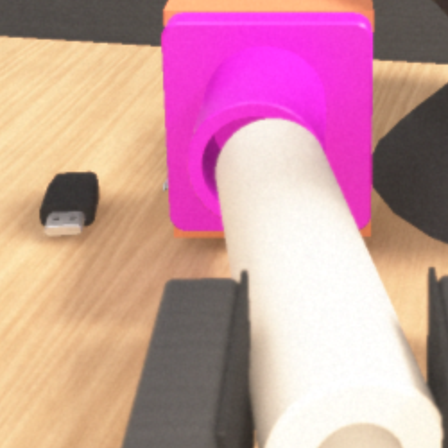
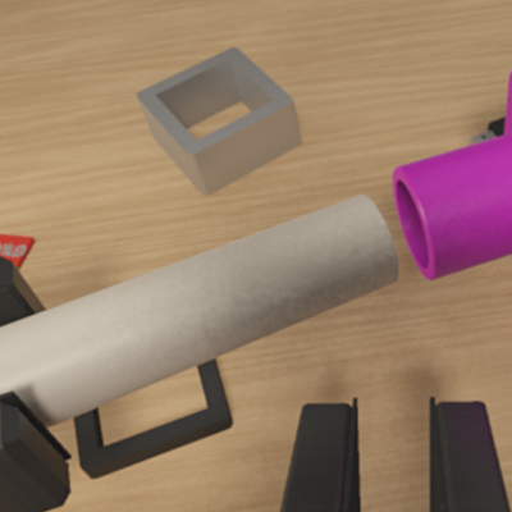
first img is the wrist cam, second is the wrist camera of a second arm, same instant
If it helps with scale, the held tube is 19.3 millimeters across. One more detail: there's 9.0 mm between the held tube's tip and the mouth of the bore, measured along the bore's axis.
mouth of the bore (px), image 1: [255, 166]
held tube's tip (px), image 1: [271, 172]
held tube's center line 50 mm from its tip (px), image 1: [310, 303]
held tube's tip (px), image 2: [376, 239]
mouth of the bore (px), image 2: [411, 224]
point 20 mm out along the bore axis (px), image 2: [321, 252]
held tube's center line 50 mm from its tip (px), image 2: [133, 335]
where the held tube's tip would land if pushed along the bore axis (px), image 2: [417, 226]
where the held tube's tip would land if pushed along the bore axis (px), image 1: [274, 151]
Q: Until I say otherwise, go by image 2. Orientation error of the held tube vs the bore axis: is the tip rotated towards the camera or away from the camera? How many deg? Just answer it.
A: away, 9°
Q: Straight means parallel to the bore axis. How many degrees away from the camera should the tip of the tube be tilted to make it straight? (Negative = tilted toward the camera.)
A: -9°
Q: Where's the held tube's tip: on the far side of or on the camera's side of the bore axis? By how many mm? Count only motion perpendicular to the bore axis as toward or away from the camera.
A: camera's side, 5 mm
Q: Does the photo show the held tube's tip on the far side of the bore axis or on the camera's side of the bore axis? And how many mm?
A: camera's side, 5 mm
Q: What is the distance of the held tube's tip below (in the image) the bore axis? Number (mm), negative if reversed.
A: +1
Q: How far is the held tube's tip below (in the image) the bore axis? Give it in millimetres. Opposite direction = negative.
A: +1
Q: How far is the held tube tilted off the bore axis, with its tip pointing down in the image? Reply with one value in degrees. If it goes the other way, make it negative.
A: -4
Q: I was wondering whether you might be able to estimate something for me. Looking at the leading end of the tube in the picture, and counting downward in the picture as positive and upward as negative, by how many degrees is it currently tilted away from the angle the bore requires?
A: -4°
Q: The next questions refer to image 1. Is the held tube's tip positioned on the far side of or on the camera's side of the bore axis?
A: camera's side
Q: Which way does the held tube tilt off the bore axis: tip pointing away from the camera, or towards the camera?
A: away
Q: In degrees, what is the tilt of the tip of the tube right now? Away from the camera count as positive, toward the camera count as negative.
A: +6°
